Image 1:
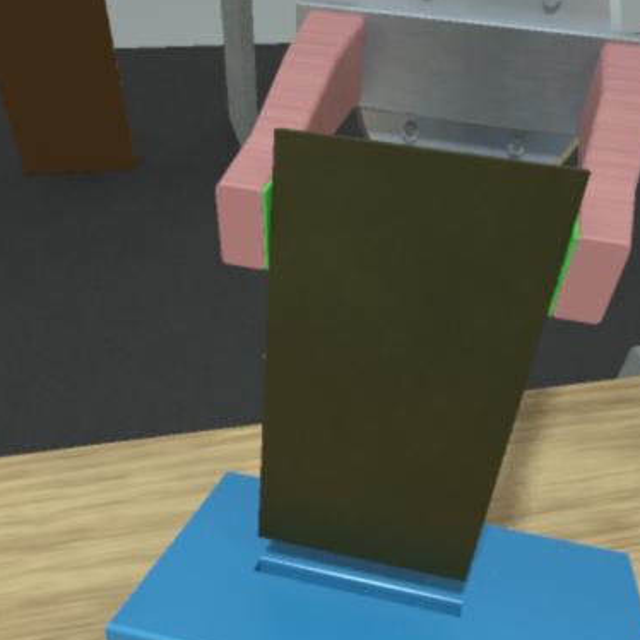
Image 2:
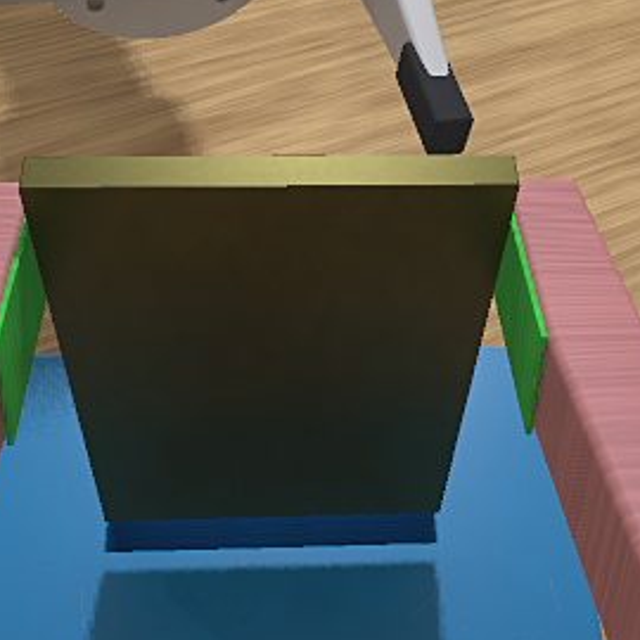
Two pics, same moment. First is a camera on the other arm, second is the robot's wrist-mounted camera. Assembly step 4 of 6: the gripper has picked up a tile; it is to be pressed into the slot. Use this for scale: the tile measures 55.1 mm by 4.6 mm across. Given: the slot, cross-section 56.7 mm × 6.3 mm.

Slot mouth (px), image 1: (356, 586)
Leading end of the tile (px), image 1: (361, 554)
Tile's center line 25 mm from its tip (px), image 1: (375, 469)
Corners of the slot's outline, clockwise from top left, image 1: (260, 557), (461, 602), (460, 616), (253, 570)
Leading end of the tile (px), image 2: (273, 504)
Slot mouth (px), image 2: (272, 529)
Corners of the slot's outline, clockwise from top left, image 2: (107, 516), (433, 507), (436, 542), (104, 551)
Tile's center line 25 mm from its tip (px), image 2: (273, 434)
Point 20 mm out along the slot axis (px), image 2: (272, 479)
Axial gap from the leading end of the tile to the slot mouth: 10.5 mm
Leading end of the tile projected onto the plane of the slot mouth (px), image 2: (273, 529)
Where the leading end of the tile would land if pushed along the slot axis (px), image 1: (355, 585)
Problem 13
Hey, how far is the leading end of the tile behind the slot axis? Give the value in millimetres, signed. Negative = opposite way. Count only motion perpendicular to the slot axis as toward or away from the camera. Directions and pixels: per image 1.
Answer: 0.0
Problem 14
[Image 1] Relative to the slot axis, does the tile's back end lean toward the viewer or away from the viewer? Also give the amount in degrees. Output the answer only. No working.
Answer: 0°
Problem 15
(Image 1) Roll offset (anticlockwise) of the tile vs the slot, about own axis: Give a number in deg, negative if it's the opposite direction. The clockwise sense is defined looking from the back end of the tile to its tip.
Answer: 0
